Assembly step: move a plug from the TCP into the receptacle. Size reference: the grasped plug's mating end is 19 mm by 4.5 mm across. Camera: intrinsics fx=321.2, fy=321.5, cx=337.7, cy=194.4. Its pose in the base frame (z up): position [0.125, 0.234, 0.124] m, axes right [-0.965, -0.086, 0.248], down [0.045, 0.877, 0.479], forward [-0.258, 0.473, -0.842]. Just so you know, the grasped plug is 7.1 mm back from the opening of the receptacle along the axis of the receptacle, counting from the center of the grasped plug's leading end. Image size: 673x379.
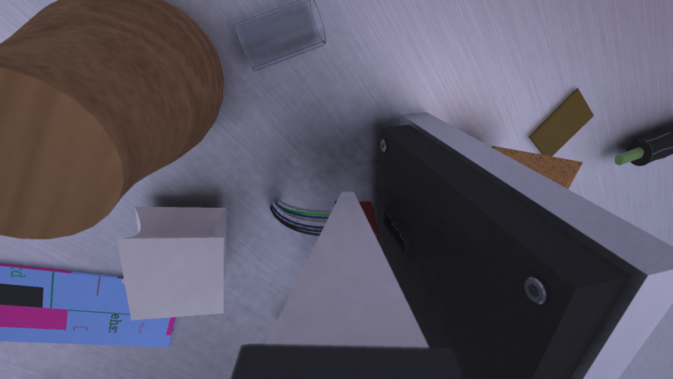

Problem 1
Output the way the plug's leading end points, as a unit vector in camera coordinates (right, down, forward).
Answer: [1.00, -0.05, 0.03]
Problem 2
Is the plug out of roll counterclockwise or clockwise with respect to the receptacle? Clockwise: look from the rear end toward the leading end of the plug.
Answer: Clockwise
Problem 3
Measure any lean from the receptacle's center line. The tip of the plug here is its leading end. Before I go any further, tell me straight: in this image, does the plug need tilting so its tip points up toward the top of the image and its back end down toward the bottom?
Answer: Yes
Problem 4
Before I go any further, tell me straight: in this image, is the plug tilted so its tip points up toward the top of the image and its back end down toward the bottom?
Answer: No
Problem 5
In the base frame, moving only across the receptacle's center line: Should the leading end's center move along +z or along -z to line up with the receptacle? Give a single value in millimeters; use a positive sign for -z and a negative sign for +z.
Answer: -3
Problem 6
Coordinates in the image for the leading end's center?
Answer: [374, 220]
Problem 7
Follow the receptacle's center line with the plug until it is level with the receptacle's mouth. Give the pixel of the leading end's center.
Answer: [391, 217]
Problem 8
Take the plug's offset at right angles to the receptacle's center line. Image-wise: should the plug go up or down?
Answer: Down
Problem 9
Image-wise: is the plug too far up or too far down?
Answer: Too far up
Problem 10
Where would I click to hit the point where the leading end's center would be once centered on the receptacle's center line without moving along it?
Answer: [376, 234]
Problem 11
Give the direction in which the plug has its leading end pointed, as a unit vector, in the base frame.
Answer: [-0.97, -0.11, 0.20]
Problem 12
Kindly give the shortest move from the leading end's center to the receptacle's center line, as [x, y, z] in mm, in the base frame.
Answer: [-0.5, 4.5, 2.9]
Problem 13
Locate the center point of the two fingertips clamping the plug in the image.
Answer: [347, 213]
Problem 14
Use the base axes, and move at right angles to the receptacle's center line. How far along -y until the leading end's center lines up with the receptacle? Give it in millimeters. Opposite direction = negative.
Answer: -4
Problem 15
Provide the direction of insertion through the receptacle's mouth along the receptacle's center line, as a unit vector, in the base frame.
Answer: [-0.99, -0.10, 0.00]
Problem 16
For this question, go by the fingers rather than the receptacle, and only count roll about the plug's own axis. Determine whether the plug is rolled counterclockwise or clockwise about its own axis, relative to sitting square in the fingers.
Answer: Clockwise
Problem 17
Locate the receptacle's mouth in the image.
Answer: [393, 231]
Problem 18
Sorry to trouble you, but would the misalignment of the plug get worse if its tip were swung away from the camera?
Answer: No
